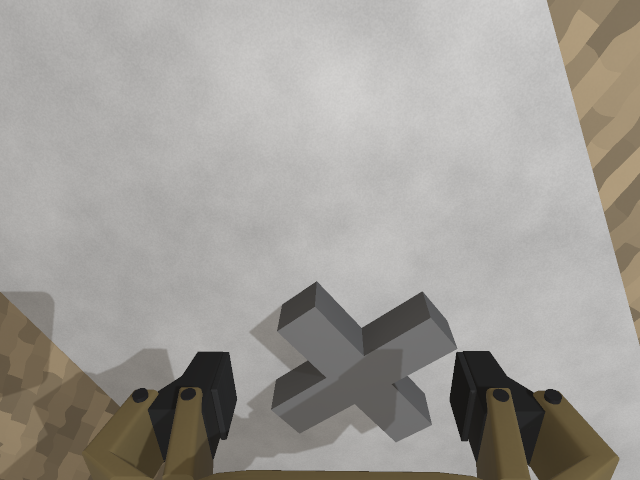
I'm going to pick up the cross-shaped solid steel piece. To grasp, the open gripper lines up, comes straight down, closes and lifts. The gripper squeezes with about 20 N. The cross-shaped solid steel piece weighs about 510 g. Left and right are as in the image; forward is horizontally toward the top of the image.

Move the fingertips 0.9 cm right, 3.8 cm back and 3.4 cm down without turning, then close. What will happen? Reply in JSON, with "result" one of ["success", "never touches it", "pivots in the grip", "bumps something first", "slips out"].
{"result": "success"}
